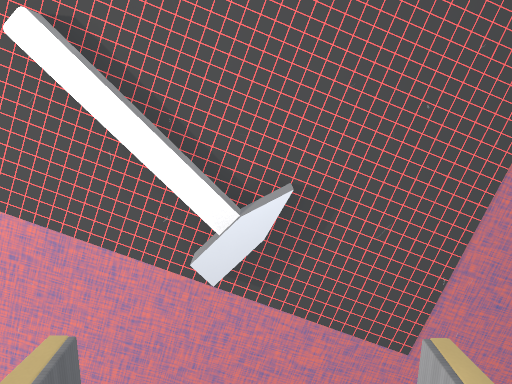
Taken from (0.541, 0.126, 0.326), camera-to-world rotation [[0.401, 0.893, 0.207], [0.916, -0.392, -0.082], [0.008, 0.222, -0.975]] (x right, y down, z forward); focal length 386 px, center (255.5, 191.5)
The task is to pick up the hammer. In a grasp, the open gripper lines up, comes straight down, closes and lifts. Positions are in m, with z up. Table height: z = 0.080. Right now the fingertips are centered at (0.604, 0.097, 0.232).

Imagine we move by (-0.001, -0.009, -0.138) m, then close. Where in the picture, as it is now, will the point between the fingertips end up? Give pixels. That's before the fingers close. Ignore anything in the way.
(237, 222)

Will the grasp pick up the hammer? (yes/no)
yes

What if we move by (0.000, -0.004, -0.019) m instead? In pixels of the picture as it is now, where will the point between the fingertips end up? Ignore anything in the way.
(238, 327)

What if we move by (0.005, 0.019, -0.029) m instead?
(306, 299)
